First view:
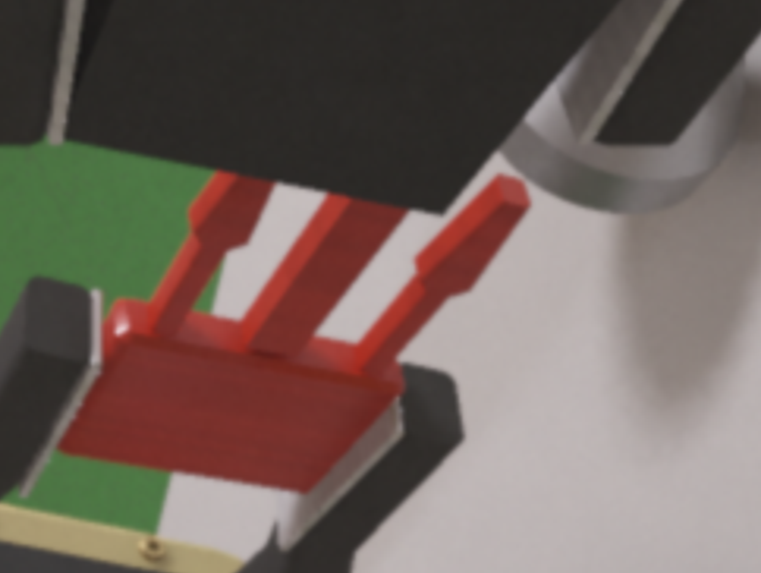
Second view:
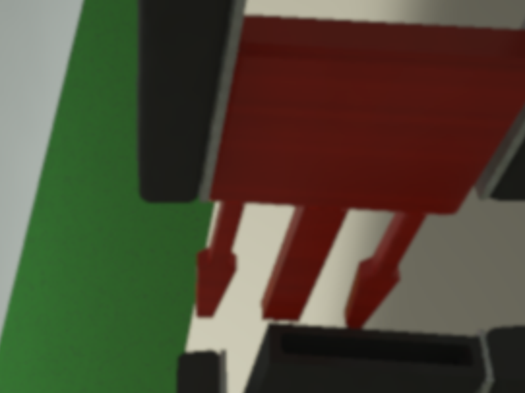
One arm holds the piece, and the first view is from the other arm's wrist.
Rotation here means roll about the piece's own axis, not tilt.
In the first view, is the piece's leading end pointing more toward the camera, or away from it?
toward
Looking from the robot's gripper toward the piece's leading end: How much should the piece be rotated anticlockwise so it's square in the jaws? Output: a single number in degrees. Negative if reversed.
4
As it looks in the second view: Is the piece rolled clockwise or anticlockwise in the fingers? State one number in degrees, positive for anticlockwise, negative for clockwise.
-4
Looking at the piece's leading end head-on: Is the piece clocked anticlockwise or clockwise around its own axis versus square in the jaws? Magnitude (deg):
4° anticlockwise
